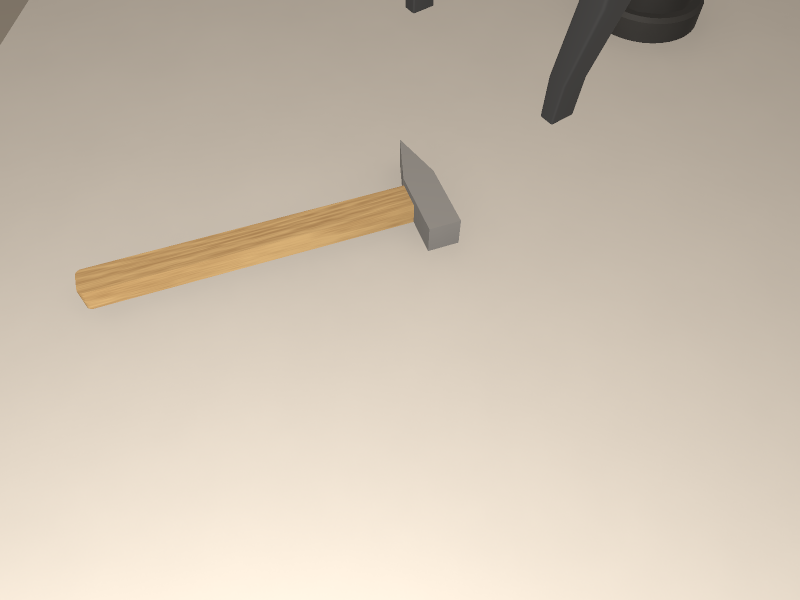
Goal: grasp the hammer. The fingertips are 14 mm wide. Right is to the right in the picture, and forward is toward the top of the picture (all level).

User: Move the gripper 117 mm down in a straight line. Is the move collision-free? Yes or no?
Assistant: No
